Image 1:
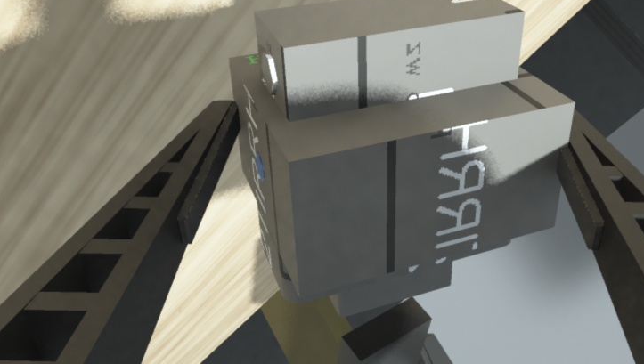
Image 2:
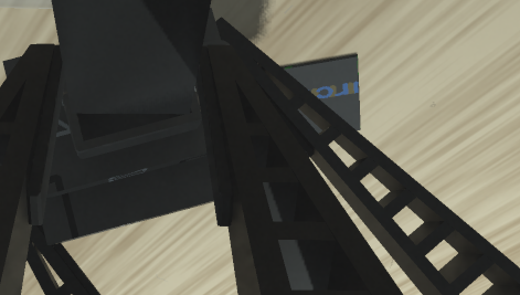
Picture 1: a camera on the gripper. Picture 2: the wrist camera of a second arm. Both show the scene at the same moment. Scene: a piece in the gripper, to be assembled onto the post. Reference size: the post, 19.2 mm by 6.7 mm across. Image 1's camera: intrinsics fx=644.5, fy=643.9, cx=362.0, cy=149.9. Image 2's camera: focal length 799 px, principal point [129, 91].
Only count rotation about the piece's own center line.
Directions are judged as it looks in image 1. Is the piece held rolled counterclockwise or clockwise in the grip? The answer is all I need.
counterclockwise
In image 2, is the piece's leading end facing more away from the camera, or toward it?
toward
